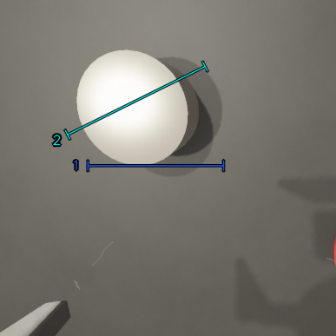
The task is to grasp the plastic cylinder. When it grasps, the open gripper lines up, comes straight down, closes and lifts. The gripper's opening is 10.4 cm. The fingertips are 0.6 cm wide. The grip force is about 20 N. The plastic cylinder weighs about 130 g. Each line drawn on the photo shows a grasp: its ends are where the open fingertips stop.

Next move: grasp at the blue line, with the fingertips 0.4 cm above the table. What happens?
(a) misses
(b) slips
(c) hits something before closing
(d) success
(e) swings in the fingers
a
